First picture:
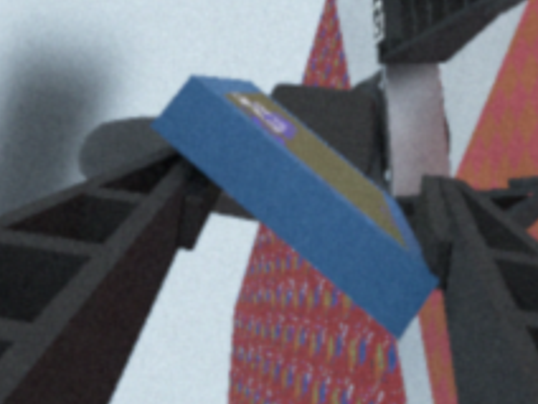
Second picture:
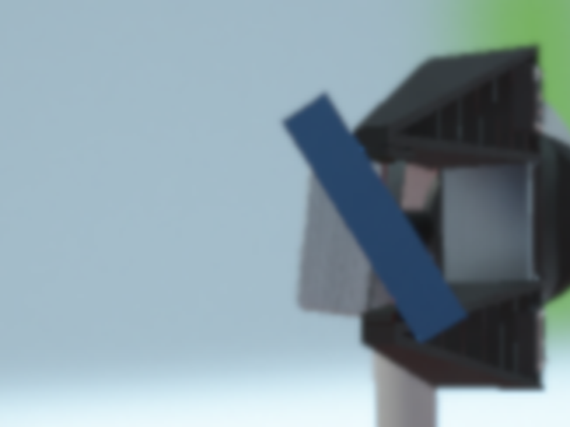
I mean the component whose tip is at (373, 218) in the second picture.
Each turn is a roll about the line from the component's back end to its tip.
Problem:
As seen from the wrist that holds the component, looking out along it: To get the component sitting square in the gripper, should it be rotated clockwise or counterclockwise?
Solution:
counterclockwise
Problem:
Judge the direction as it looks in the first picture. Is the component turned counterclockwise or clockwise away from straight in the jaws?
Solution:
clockwise
